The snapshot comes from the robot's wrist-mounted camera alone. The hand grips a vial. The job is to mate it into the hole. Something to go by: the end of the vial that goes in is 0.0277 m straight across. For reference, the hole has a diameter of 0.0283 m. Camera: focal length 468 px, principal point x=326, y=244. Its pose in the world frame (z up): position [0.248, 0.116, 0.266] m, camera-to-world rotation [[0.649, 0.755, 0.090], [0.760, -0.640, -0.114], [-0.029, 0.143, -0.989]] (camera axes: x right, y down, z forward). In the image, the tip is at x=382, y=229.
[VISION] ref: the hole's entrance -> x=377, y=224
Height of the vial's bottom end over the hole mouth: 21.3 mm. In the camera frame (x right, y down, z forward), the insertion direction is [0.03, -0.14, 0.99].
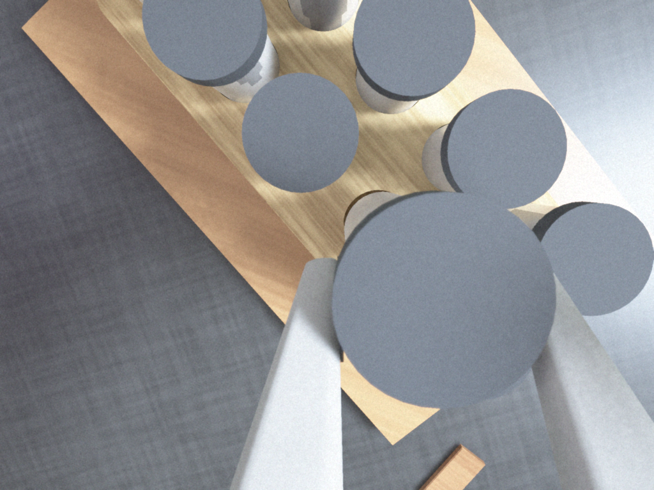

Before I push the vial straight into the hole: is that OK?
Yes. It's lined up and straight, so guide it straight in.
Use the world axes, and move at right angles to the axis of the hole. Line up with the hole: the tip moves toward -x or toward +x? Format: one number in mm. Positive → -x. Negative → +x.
-0.2
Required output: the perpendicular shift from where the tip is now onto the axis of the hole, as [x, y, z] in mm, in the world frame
[0.2, -0.1, 0.0]
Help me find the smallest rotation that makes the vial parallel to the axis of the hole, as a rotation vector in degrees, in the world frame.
[0, 0, 0]
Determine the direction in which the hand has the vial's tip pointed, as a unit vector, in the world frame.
[0.00, 0.00, -1.00]
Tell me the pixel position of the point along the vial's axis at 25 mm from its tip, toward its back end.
x=389, y=238
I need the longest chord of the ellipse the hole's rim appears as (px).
69
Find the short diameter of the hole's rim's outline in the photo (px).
68
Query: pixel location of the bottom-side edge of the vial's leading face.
x=381, y=263
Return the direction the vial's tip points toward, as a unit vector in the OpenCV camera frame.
[0.03, -0.14, 0.99]
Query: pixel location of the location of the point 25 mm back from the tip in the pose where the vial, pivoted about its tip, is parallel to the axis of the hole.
x=389, y=238
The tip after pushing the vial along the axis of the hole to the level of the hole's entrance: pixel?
x=377, y=224
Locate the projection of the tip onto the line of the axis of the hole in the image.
x=382, y=230
